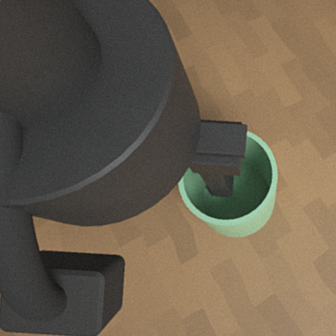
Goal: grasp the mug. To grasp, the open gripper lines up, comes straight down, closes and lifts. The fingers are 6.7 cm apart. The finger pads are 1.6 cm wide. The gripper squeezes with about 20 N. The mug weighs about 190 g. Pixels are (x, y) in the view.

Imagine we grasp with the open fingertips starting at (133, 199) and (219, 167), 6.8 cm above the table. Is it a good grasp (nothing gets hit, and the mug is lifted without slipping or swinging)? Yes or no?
Yes
